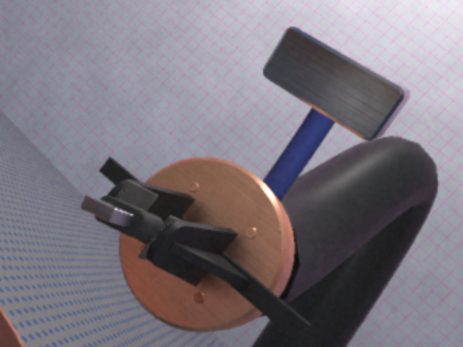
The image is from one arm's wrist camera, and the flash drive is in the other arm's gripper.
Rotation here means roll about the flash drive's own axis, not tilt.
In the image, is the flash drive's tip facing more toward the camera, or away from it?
Toward
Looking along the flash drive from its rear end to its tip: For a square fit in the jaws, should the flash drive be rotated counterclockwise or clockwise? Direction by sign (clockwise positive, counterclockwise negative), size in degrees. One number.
-15
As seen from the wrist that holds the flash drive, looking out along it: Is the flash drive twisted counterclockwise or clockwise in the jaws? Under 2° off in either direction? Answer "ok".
Clockwise
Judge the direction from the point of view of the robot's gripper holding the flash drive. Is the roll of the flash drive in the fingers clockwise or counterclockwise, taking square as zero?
Clockwise
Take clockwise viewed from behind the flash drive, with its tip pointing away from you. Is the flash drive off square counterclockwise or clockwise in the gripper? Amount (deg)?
15° clockwise
